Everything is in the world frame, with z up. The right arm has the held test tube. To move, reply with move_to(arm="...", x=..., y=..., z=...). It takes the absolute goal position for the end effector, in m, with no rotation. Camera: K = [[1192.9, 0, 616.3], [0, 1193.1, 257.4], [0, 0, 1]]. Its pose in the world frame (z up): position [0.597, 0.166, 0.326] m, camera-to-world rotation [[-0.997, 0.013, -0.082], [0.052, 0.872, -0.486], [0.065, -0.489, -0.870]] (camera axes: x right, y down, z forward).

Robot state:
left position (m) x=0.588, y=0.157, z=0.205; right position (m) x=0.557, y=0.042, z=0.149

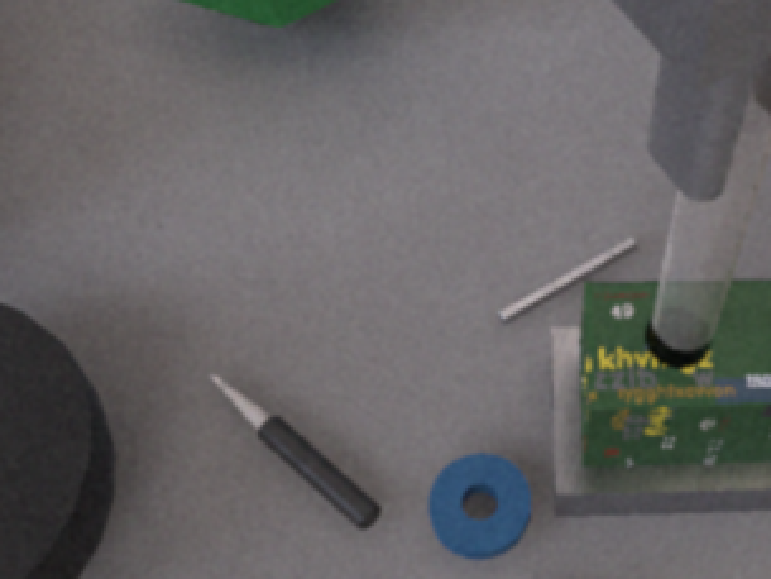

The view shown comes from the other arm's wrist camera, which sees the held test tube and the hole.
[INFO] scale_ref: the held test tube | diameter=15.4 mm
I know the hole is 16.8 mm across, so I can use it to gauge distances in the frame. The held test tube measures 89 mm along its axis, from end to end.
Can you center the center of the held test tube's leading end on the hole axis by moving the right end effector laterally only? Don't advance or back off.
move_to(arm="right", x=0.558, y=0.042, z=0.149)
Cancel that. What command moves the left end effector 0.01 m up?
move_to(arm="left", x=0.588, y=0.157, z=0.215)
